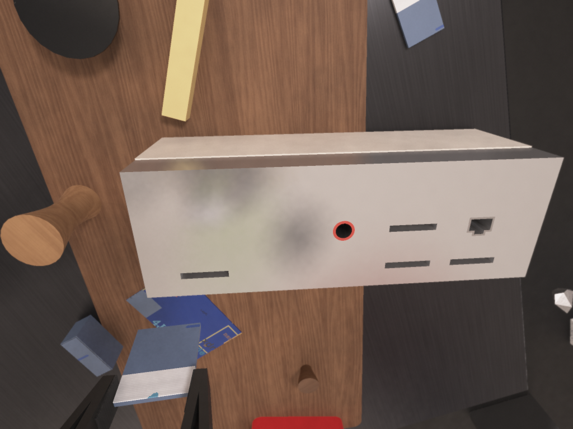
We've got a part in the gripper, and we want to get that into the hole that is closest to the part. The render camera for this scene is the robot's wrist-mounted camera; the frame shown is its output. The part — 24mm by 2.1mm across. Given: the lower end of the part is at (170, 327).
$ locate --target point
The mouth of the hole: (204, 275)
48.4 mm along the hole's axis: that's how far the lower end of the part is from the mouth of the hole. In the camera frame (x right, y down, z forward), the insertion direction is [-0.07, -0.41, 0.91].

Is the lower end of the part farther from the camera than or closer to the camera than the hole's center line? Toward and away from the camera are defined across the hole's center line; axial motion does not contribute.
Closer
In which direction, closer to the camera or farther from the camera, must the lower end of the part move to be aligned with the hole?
Farther
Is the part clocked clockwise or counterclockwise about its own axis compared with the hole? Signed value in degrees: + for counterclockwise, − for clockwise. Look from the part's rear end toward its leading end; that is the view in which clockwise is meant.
0
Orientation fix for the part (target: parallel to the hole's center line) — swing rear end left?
Yes
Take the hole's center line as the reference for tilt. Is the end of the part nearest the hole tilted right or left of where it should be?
left
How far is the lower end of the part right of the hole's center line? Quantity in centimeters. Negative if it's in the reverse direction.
-0.82
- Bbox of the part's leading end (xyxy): [138, 322, 201, 333]
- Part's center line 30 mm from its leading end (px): (154, 393)
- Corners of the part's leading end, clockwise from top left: (138, 329), (200, 322), (201, 326), (139, 333)
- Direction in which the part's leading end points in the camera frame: [-0.14, -0.41, 0.90]
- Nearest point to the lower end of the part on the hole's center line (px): (187, 341)
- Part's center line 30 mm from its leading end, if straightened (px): (147, 394)
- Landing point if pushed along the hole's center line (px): (191, 263)
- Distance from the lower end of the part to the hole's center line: 0.99 cm
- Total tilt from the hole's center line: 4 deg
